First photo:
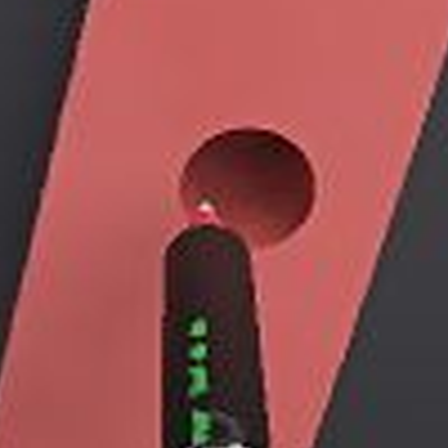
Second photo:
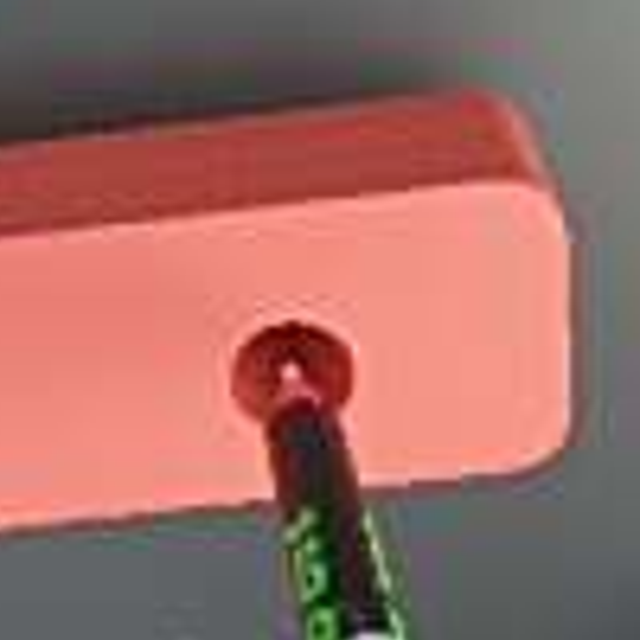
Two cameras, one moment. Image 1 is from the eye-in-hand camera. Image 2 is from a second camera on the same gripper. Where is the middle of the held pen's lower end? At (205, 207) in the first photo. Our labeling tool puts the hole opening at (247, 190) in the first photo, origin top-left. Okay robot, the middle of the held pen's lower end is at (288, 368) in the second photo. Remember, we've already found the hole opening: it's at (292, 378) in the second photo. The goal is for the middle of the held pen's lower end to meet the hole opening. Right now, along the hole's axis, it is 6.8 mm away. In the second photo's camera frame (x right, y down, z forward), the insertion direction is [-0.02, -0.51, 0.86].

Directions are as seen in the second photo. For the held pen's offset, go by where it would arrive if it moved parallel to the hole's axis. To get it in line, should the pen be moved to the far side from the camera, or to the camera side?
To the far side from the camera, 5 mm.
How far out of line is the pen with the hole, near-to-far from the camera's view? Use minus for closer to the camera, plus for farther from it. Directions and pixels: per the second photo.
-5 mm
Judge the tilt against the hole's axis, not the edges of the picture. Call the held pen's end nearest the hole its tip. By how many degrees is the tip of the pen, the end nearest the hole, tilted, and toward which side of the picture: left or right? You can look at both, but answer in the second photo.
5° to the left
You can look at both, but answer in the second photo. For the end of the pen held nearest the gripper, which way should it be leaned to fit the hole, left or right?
left
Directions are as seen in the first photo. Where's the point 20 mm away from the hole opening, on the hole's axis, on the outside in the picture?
(249, 269)
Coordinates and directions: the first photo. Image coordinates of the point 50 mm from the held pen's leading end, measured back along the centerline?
(214, 419)
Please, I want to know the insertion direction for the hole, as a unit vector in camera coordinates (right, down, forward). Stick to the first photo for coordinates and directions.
[0.00, -0.32, 0.95]
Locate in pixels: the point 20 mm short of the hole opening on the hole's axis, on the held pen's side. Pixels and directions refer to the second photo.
(298, 457)
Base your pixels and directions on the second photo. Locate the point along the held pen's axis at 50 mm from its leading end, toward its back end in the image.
(344, 599)
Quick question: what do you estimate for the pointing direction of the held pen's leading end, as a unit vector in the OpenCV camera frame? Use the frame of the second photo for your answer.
[-0.10, -0.51, 0.85]
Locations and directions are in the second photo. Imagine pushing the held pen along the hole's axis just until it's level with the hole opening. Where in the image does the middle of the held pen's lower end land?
(286, 343)
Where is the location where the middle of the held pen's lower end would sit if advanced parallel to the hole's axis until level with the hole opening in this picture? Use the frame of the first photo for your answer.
(206, 182)
